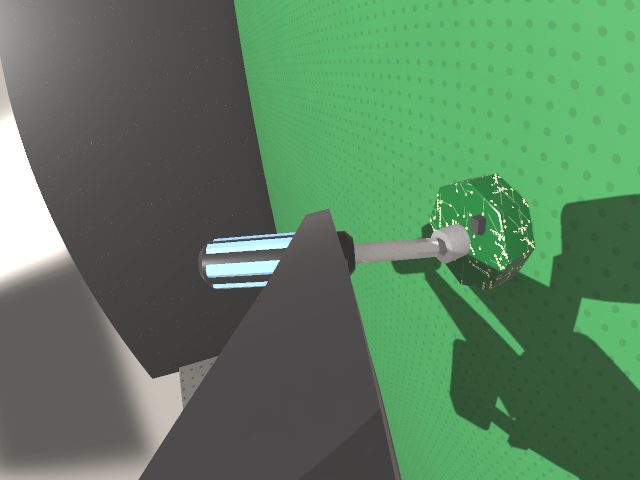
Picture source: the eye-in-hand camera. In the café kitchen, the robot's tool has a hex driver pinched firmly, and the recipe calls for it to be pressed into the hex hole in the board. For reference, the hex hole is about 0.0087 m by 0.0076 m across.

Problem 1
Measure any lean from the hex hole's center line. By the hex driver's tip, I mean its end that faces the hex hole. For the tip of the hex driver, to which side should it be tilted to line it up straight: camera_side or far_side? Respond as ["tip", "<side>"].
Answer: ["tip", "far_side"]

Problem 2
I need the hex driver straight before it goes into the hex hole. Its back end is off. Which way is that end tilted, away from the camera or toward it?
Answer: Away from the camera.

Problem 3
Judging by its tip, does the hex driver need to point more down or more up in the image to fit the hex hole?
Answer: up

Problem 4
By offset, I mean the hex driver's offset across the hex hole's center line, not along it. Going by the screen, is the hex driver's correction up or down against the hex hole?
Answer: The correction is down on the screen.
